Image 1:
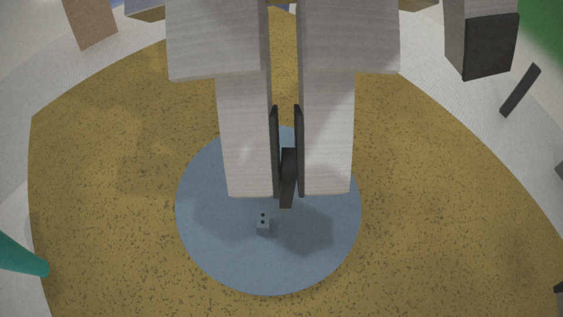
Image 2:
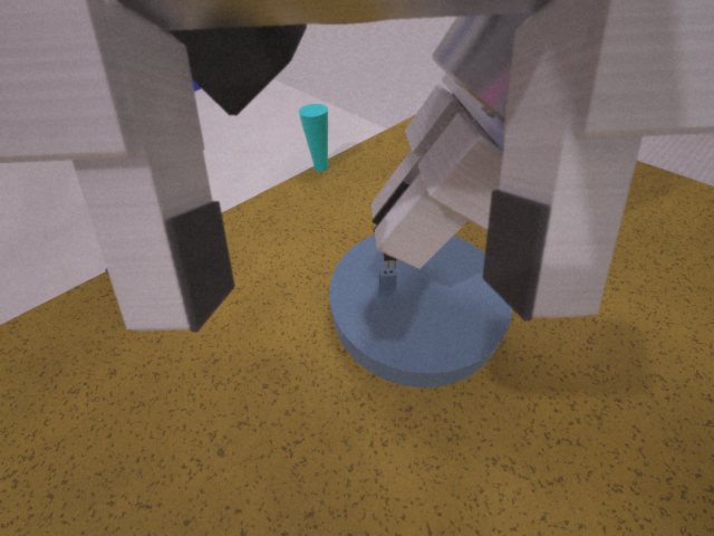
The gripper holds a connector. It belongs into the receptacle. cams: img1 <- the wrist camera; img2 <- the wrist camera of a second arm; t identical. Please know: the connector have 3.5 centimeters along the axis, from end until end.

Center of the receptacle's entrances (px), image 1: (262, 218)
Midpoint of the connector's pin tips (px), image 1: (284, 207)
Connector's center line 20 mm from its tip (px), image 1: (286, 183)
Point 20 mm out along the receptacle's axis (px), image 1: (262, 200)
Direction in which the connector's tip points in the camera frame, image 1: [-0.04, 0.57, 0.82]
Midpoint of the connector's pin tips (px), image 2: (391, 268)
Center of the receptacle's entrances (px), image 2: (388, 272)
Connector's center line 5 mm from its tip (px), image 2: (391, 261)
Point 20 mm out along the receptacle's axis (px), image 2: (389, 247)
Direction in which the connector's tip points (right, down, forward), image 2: [0.05, 0.67, 0.74]
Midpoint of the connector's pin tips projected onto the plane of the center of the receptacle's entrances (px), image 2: (390, 284)
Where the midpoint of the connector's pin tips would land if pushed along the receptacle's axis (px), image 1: (282, 218)

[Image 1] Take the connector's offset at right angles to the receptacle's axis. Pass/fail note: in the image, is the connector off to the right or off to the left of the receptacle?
Off to the right

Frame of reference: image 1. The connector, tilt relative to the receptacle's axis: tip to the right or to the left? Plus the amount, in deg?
2 deg right

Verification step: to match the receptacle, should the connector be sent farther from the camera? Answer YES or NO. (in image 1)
NO

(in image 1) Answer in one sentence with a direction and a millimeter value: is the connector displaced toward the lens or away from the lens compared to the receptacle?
It is displaced 1 mm away from the lens.

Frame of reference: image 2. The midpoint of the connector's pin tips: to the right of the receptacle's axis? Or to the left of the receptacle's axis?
Right

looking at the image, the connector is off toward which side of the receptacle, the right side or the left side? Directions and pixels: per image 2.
the right side

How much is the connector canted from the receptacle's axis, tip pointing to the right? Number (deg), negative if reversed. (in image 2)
0
